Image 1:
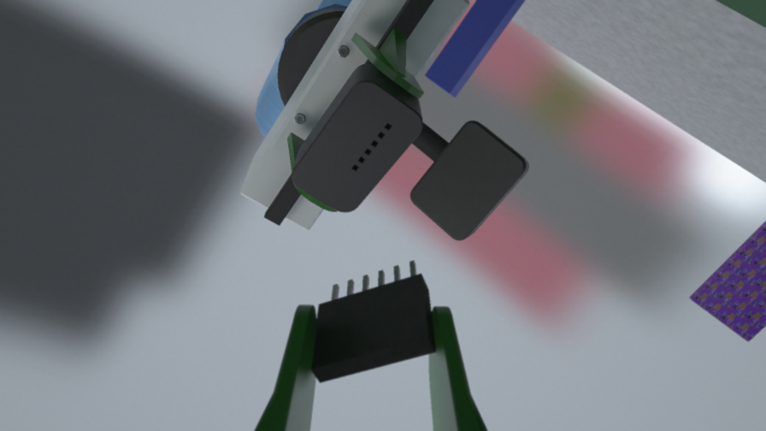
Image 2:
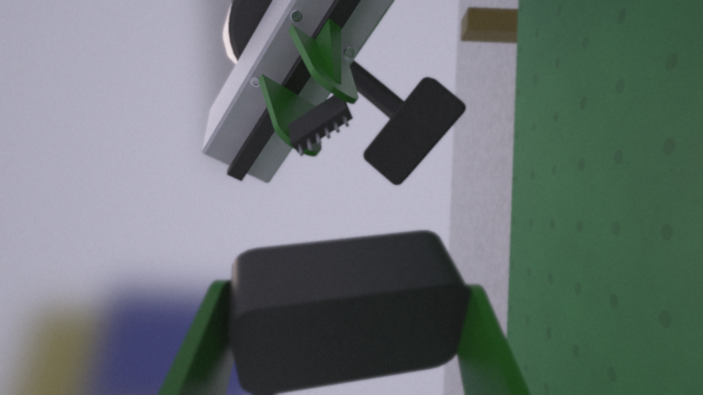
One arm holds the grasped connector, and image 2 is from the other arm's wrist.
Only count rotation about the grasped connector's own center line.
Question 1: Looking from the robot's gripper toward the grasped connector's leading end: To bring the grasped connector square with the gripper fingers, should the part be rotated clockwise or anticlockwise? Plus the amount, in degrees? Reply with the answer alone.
Clockwise, 22.7 degrees

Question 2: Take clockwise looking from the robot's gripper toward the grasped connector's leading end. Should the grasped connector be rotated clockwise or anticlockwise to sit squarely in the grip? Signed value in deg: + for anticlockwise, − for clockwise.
-22.7

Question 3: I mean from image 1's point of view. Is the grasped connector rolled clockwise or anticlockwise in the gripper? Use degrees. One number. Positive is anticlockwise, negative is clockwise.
22.7
